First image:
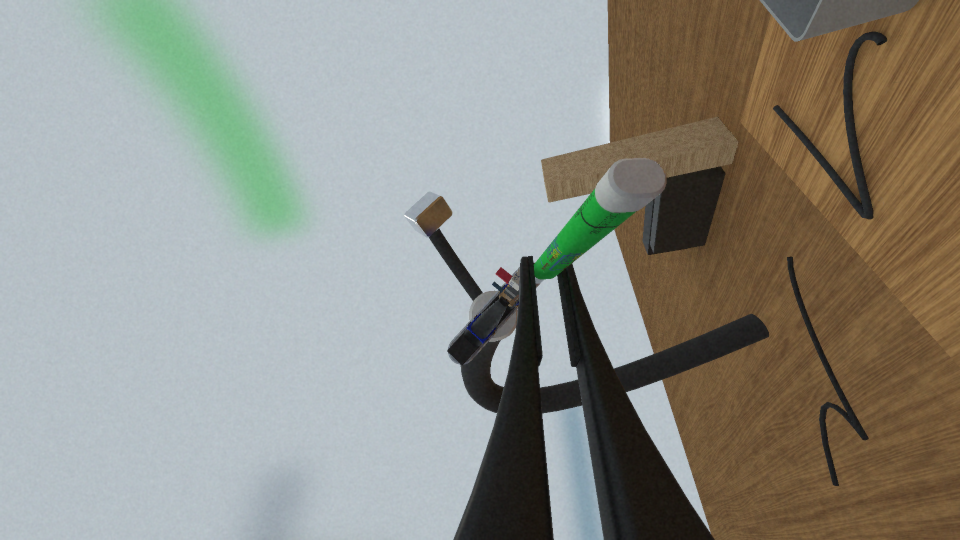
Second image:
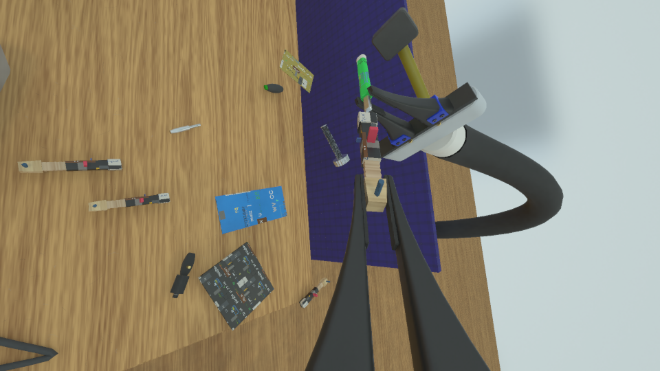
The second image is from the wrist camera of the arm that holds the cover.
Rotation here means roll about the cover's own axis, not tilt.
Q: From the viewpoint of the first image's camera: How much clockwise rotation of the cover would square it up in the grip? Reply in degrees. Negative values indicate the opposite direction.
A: 3.0

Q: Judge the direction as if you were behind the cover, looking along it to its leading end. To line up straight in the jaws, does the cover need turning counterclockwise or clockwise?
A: Counterclockwise

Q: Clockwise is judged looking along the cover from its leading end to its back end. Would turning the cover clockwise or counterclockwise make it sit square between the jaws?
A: Clockwise

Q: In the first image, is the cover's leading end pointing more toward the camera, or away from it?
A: Toward
